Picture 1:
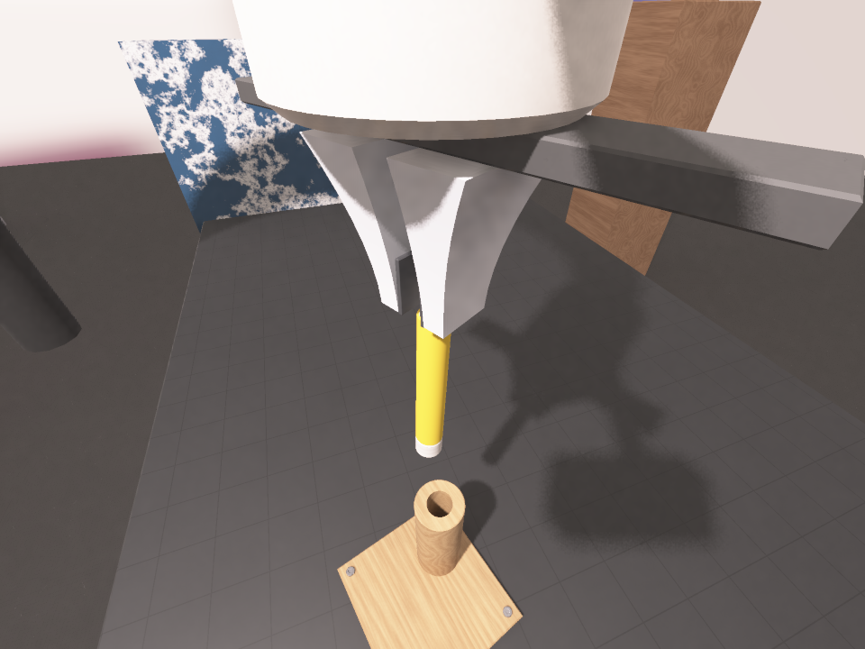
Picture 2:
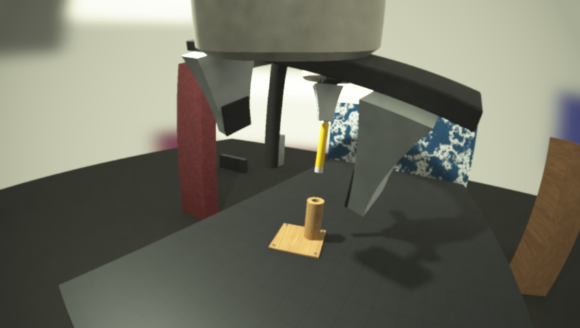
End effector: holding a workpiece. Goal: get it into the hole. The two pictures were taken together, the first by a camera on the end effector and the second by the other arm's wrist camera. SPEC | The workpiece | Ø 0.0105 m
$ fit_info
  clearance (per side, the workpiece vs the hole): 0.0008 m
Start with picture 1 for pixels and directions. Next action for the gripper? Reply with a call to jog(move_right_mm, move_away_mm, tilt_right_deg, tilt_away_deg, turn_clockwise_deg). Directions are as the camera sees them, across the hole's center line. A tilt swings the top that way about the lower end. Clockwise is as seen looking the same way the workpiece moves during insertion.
jog(4.9, -5.1, -2, -2, 0)
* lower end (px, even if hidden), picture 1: [428, 447]
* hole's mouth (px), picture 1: [439, 503]
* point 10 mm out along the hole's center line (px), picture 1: [439, 493]
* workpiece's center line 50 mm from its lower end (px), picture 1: [432, 355]
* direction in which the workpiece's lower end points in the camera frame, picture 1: [-0.03, 0.79, 0.61]
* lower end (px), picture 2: [318, 172]
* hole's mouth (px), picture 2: [315, 200]
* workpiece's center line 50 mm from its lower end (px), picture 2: [323, 135]
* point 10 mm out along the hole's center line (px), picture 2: [316, 193]
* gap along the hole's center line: 38.2 mm
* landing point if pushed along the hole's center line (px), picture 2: [315, 198]
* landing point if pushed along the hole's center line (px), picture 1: [429, 492]
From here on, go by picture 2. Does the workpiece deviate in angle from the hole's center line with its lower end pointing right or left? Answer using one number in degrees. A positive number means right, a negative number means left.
-3
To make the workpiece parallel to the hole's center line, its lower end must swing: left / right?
right
